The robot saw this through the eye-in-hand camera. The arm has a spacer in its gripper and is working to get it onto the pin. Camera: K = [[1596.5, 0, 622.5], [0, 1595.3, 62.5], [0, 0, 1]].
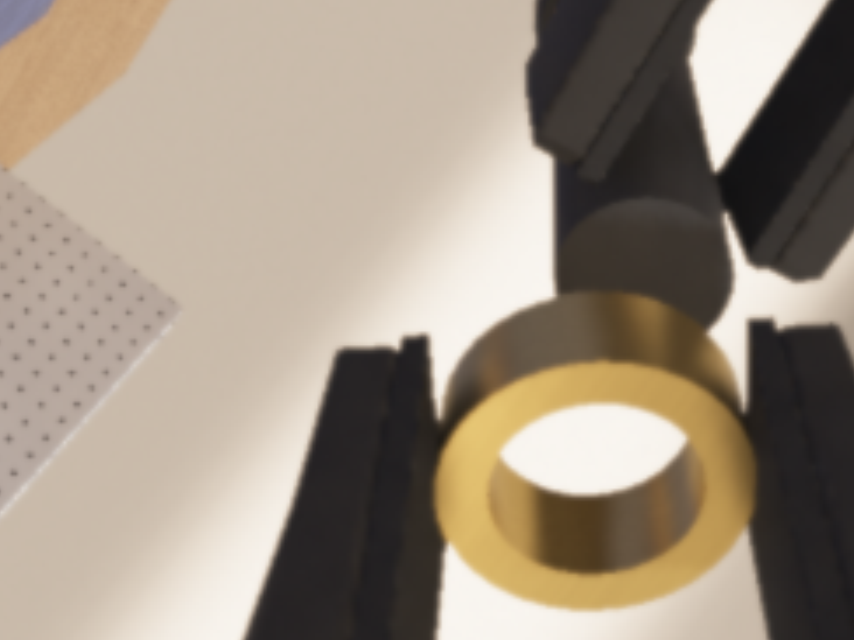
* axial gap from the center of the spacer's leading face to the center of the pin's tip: 10 mm
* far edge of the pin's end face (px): (649, 357)
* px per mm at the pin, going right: 13.2

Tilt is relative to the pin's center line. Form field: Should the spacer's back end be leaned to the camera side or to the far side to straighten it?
The back end should be leaned 4° to the camera side.

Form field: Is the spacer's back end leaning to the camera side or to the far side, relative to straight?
The back end leans 4° to the far side.
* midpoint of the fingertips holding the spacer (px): (592, 427)
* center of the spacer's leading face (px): (591, 413)
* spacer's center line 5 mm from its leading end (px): (594, 460)

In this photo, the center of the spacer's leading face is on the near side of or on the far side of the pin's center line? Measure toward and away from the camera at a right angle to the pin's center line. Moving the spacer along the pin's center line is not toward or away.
far side
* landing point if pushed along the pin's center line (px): (587, 339)
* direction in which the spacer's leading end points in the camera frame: [-0.07, -0.45, 0.89]
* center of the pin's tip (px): (644, 279)
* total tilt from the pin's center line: 4 degrees
